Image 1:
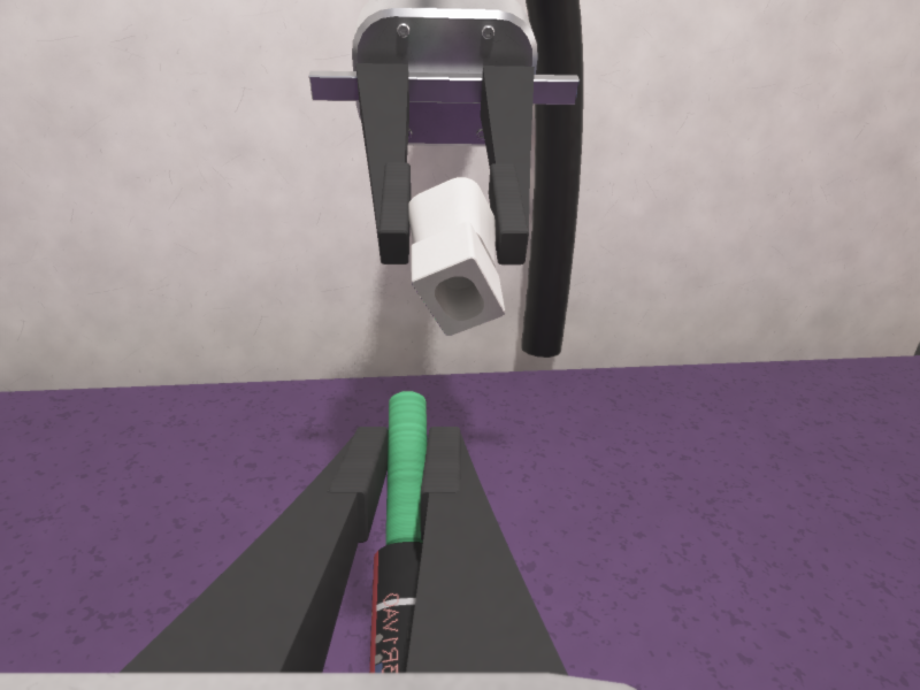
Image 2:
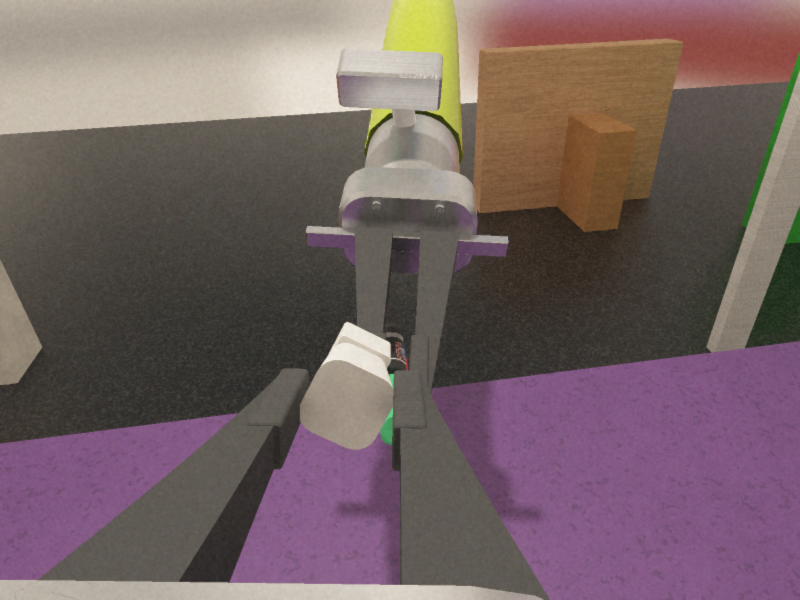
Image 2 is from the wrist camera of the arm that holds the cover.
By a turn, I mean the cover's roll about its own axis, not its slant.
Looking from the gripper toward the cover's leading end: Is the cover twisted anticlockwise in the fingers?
no
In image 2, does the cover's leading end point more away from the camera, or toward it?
away
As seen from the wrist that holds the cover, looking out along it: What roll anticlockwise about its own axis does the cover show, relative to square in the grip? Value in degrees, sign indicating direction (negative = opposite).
-27
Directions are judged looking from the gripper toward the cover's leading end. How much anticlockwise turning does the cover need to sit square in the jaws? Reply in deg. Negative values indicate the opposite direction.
+27
